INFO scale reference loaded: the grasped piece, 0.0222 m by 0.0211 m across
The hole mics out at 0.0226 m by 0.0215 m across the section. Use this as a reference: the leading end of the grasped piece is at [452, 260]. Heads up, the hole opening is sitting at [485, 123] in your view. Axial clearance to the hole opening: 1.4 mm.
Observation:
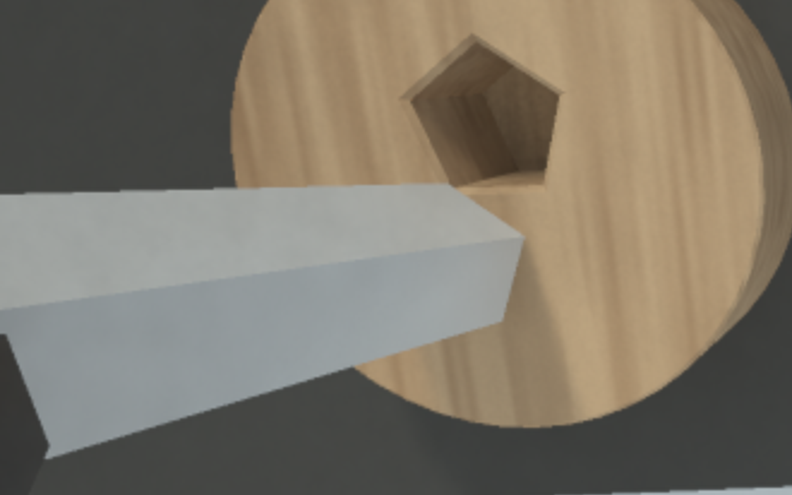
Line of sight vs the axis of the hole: 25°
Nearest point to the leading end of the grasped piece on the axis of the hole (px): [481, 123]
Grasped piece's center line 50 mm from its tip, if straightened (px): [238, 340]
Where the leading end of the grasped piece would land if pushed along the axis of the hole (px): [457, 258]
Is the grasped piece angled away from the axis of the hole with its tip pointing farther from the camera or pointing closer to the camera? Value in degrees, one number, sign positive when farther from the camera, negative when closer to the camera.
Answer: +3
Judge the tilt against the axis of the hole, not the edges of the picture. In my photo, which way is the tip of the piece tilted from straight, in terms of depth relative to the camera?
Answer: Away from the camera
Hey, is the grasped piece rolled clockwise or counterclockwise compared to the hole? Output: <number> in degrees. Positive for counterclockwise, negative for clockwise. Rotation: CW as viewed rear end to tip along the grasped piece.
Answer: -2
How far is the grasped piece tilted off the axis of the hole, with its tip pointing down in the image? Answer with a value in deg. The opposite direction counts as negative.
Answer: +5
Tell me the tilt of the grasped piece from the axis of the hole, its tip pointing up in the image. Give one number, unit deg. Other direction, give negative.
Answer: -5
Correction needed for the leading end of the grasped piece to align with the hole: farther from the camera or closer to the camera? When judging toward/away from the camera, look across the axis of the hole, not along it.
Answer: Closer
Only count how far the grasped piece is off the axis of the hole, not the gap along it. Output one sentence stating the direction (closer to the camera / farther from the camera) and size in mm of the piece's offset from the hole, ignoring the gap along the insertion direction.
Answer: The piece is 11.7 mm farther from the camera.
